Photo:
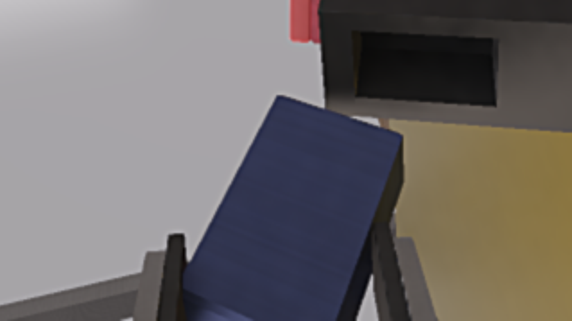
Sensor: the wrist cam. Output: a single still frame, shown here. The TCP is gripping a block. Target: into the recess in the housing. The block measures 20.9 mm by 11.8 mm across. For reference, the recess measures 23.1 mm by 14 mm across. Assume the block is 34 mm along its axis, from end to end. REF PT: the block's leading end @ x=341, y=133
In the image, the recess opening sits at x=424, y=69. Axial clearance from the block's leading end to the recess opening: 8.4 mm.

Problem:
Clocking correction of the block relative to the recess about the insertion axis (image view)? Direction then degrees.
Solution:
CCW 1.7 deg
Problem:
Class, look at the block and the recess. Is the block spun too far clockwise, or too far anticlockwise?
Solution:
clockwise
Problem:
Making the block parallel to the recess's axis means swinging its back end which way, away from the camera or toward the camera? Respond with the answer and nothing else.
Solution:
Toward
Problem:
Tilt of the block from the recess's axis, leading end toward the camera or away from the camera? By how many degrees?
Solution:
Toward, 10.9°
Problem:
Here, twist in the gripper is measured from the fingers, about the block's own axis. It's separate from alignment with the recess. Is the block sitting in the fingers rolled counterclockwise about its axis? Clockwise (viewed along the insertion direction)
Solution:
Yes
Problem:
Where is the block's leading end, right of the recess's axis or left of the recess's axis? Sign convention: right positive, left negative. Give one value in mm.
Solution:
-12.2
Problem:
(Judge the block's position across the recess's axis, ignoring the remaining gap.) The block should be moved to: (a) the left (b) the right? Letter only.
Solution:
b
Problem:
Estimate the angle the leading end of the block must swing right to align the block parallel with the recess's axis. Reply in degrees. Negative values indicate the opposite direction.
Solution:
-14.4
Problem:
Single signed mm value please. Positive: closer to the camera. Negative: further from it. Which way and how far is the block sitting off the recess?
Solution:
-7.9
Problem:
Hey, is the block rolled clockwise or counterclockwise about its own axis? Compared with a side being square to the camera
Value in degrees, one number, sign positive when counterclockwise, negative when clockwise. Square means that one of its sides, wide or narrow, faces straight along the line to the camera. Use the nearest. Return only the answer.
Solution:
16.9
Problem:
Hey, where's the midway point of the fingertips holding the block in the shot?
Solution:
x=280, y=260
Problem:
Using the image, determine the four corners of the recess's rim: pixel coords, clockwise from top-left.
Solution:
x=351, y=30, x=499, y=38, x=496, y=107, x=355, y=97
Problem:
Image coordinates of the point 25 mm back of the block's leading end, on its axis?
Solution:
x=277, y=283
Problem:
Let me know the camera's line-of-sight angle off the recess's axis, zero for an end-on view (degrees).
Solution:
41.5°
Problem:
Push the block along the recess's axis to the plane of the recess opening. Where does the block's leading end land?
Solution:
x=347, y=95
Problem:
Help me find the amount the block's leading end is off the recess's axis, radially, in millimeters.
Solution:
14.6 mm
